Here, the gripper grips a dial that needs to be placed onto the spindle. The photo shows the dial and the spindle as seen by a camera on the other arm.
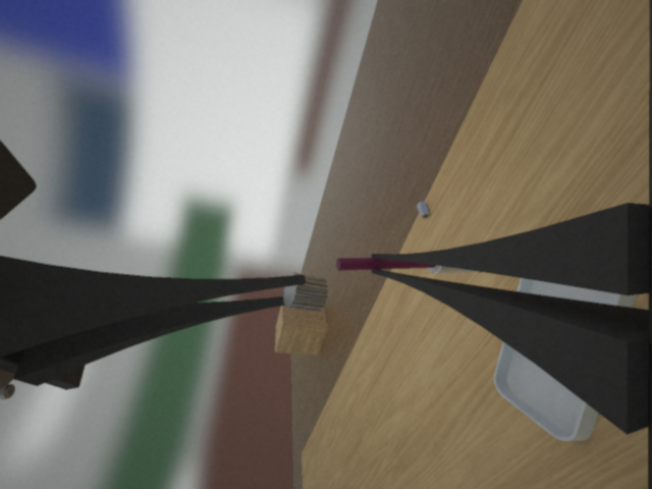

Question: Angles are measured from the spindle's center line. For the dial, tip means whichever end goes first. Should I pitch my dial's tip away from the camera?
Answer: No.
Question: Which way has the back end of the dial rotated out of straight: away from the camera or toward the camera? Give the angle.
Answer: Toward the camera, 12°
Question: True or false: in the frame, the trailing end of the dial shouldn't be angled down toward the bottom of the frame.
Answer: False
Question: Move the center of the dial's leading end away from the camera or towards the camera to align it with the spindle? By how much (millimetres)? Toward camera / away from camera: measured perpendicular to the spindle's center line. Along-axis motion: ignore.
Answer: 0 mm
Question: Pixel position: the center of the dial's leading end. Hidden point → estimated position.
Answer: [319, 294]
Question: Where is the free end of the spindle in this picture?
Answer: [338, 264]
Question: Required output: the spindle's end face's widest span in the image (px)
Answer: 13
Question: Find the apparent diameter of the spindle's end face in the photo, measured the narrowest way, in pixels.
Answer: 4
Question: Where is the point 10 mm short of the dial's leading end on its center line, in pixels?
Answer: [301, 291]
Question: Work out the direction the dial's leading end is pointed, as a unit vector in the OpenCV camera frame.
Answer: [0.88, 0.22, 0.42]
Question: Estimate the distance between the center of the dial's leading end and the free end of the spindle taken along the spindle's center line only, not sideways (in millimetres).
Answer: 11
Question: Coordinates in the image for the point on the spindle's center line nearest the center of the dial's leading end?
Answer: [318, 264]
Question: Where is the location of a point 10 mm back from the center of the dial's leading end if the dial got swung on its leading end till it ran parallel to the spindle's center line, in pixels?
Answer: [300, 295]
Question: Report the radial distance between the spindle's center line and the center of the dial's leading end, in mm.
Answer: 15
